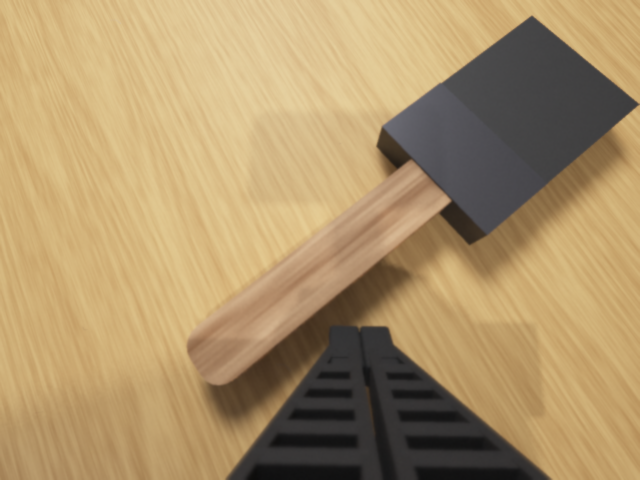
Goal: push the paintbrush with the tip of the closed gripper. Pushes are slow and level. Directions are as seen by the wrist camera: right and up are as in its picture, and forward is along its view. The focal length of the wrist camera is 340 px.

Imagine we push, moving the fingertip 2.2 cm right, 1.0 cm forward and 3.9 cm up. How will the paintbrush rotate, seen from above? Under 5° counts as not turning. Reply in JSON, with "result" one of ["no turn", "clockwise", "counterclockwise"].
{"result": "clockwise"}

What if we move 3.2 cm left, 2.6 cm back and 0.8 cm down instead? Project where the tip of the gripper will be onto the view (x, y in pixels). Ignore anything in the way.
(227, 406)
